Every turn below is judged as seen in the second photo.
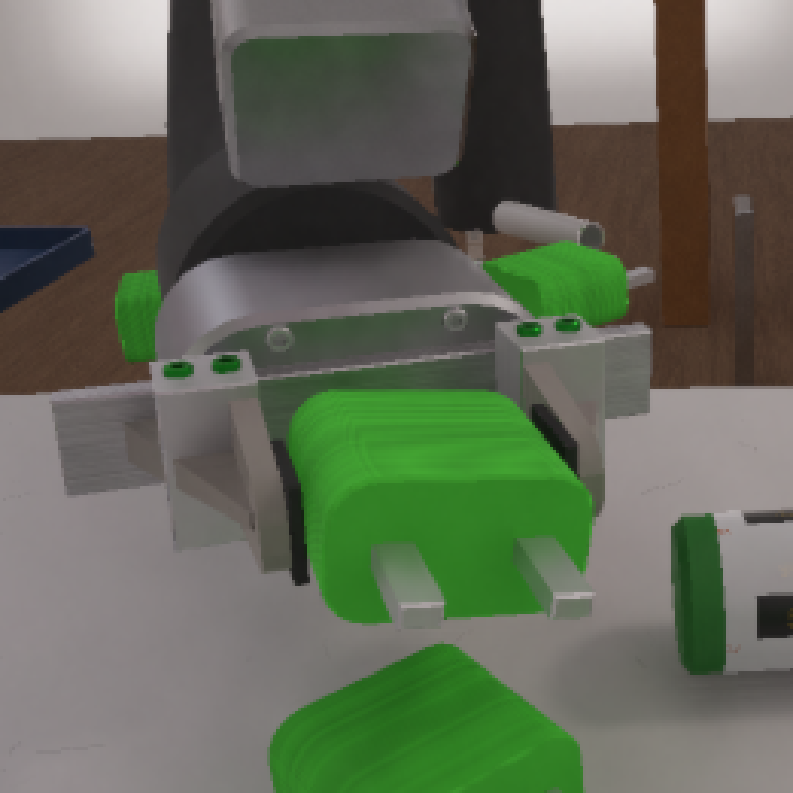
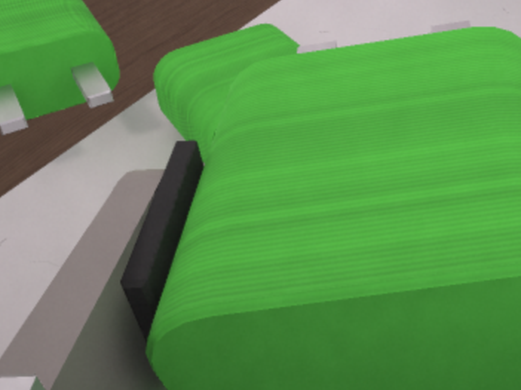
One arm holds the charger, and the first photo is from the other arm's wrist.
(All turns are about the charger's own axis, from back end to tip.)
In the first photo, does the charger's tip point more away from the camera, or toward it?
toward
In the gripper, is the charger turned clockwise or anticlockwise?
anticlockwise
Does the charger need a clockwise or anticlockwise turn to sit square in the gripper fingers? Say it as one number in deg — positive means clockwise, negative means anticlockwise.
+8
